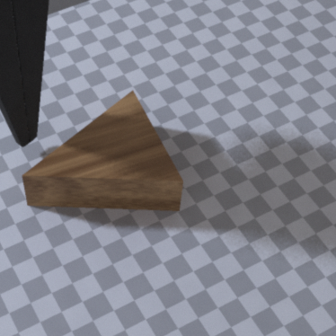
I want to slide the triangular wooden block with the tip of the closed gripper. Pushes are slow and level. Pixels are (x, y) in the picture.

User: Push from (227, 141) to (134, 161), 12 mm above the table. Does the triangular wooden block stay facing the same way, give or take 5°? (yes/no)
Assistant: yes
